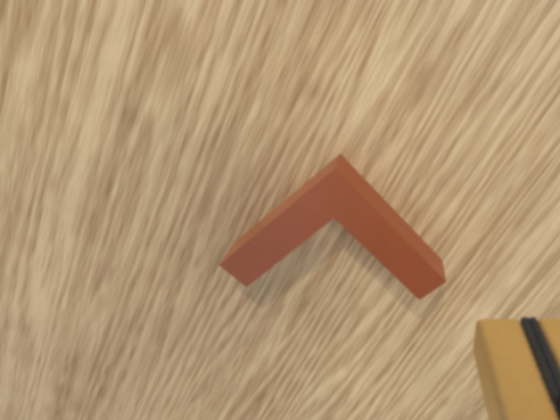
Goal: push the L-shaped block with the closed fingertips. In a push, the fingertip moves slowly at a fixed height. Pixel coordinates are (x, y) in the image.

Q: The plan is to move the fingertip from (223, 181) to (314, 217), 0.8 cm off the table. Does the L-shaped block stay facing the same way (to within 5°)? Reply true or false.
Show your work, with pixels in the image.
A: In the image, it goes mostly right.
The center of mass is at (338, 230).
The push's line passes through the center of mass.
Pushing right, through the center of mass, slides it with almost no turn.
Answer: true
